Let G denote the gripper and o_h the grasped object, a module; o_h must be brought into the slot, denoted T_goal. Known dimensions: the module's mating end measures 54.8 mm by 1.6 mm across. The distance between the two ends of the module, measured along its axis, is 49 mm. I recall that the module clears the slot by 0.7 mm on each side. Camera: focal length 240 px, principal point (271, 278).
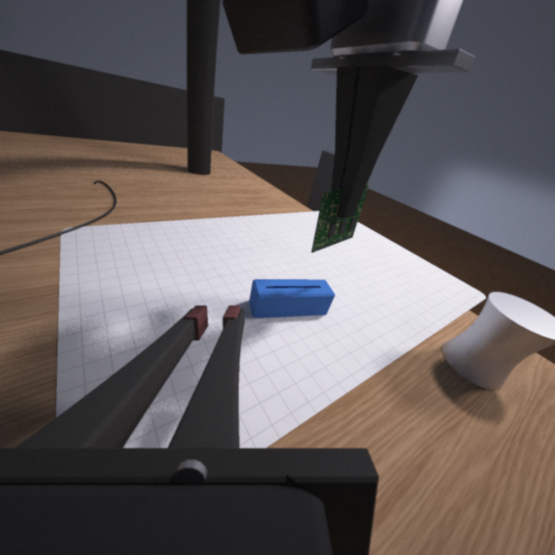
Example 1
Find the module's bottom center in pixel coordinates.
(333, 244)
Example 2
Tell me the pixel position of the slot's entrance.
(294, 287)
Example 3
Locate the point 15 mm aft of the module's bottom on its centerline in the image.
(337, 228)
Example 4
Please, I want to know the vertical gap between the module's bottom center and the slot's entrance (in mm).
45.8
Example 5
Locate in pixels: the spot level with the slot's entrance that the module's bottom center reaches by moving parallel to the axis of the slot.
(317, 285)
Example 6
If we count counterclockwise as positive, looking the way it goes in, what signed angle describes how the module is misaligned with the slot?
24°
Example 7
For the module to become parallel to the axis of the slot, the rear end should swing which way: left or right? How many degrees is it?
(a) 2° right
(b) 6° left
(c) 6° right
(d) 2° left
c
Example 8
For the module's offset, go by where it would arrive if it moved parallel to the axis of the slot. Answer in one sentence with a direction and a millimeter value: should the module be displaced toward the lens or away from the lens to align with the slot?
It should be displaced 15.8 mm toward the lens.
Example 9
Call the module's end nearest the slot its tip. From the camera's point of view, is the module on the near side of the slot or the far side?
The far side.
